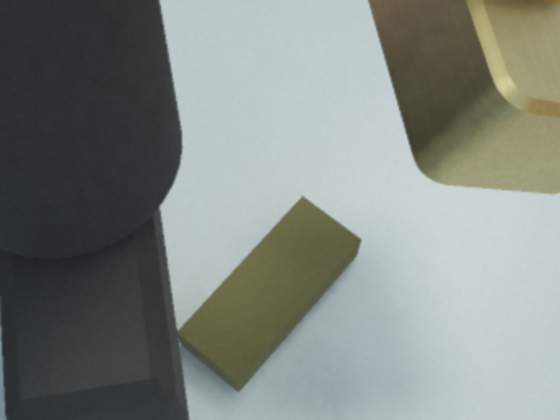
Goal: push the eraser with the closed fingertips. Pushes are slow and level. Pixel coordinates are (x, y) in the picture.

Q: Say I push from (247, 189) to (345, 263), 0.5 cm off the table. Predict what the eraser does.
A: It slides, and turns clockwise by about 55° (seen from above).

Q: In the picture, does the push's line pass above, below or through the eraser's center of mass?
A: Above it

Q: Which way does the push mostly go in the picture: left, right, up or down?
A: right
